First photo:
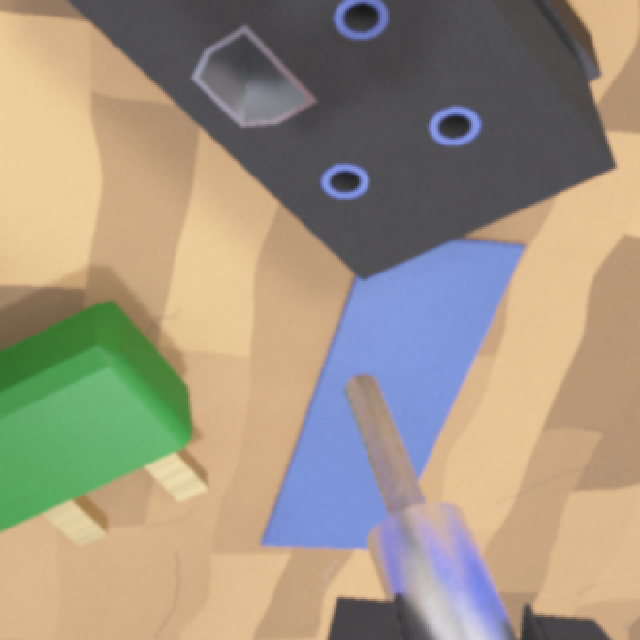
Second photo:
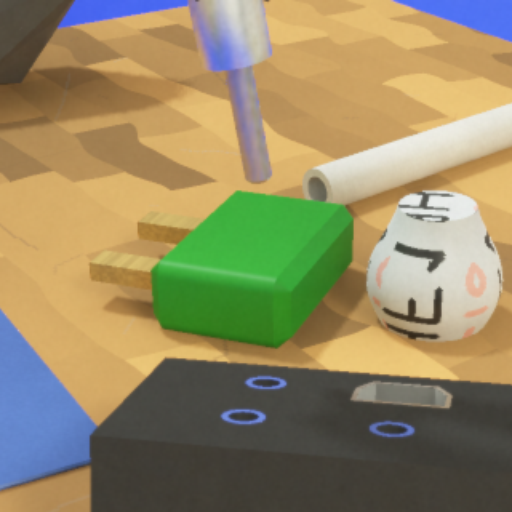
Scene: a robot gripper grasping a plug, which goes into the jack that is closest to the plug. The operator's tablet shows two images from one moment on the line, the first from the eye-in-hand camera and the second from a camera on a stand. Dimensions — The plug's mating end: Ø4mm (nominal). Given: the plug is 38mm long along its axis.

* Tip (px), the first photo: x=359, y=381
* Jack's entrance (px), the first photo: x=345, y=181
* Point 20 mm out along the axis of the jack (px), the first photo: x=349, y=298
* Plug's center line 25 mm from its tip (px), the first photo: x=442, y=599
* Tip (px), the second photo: x=259, y=180
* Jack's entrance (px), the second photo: x=266, y=383
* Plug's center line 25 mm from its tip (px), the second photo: x=226, y=9
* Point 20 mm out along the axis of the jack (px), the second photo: x=269, y=253
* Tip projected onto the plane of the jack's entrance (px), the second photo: x=254, y=381
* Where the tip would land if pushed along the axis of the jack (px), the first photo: x=351, y=190
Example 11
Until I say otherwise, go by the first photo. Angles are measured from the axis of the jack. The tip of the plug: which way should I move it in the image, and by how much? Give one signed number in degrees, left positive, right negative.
-16.1°
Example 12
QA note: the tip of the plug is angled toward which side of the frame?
Left
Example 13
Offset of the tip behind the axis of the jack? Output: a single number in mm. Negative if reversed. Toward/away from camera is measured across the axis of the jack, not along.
1.7
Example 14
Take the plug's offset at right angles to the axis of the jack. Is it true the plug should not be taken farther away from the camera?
Yes
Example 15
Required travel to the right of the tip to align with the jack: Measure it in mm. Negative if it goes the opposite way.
-0.8
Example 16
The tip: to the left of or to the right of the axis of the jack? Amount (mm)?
Right, 0.8 mm
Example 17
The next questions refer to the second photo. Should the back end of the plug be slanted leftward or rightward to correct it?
It should be slanted rightward.
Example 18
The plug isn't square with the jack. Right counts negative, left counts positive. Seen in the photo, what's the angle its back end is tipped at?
11.6°
